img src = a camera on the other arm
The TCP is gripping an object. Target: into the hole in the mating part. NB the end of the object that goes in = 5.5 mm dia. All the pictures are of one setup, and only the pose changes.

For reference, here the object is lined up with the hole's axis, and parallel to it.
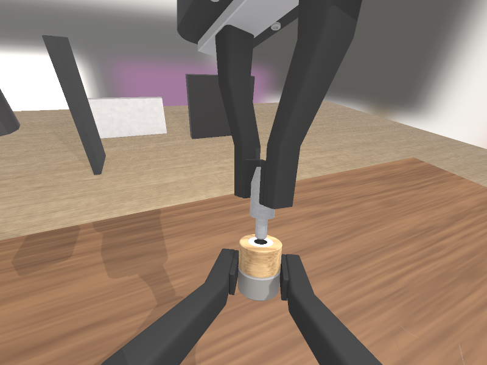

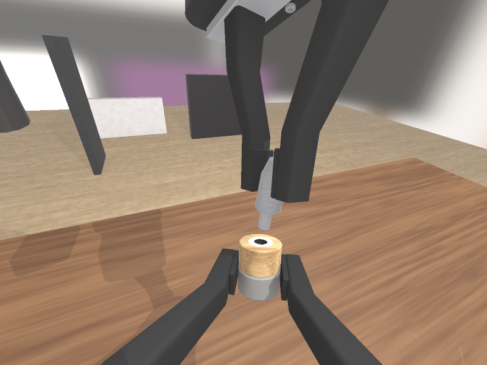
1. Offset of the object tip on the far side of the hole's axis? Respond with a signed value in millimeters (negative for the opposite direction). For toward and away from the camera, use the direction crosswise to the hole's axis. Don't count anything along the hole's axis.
-1.3
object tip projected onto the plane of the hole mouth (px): [262, 243]
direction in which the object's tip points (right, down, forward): [-0.14, 0.90, 0.42]
